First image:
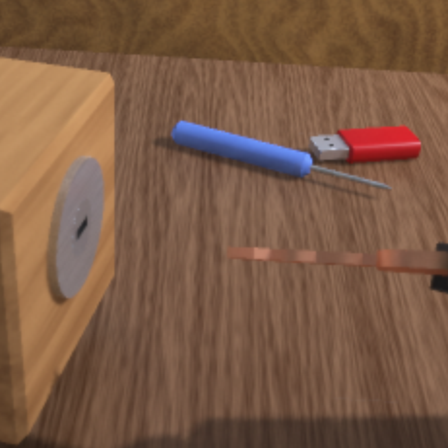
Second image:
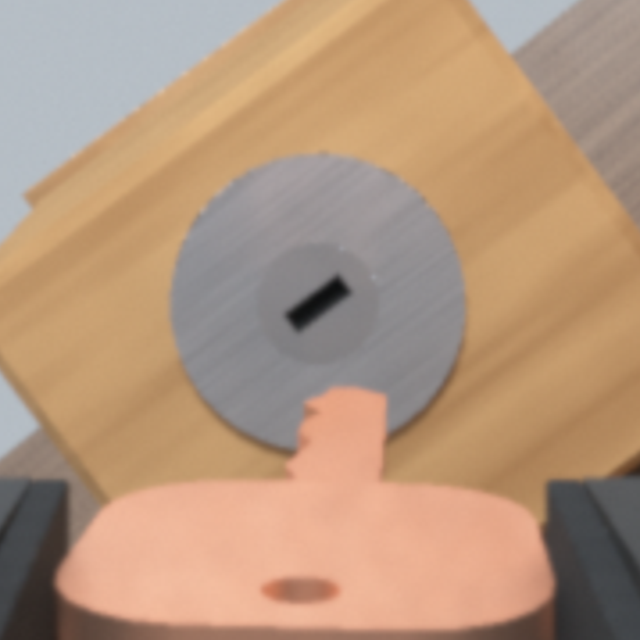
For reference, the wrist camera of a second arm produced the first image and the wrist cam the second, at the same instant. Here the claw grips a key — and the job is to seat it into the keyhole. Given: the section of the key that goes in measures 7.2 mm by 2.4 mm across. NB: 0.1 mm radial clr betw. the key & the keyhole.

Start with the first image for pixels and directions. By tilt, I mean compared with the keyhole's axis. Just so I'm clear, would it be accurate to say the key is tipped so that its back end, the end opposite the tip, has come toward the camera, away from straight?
Yes

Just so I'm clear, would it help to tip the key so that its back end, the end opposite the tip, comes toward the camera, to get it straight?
No

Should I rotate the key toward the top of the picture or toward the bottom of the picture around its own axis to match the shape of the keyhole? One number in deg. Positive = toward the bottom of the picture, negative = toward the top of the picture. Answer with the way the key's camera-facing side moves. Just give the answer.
37

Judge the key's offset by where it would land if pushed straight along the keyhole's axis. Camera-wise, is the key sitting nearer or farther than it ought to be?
farther

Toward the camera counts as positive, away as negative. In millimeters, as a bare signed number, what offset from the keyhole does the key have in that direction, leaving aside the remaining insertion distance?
-1.7

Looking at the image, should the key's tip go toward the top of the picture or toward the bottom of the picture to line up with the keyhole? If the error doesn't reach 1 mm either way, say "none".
none

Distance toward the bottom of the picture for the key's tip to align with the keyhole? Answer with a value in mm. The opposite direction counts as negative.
0.1

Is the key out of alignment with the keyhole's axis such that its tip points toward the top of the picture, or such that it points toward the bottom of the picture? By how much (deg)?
7 degrees down

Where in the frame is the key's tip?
(228, 252)

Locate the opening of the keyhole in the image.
(82, 227)

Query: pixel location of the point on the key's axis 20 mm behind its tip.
(318, 257)

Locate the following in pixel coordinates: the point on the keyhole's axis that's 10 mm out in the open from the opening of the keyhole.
(124, 235)

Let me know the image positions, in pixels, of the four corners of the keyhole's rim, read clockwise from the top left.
(87, 214), (87, 224), (76, 241), (76, 231)

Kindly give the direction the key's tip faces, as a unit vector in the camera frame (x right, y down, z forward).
[-0.97, -0.05, 0.23]

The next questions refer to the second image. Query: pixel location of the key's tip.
(344, 402)

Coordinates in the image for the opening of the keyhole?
(317, 303)

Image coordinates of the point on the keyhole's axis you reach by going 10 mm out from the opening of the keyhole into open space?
(319, 329)

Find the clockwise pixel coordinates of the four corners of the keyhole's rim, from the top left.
(282, 314), (338, 272), (353, 292), (297, 334)

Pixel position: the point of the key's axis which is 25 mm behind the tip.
(329, 479)

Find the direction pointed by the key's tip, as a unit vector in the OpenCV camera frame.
[0.07, 0.10, 0.99]

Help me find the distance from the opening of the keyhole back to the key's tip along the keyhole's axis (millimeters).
33.5

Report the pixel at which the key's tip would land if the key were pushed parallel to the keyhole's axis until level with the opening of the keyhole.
(333, 301)

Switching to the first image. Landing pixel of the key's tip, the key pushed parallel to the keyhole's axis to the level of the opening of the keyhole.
(84, 227)

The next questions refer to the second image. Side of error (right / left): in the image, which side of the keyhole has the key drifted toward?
Right

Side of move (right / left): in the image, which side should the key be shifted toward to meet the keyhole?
Left

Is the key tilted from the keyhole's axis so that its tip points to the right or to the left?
right

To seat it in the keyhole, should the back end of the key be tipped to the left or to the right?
right
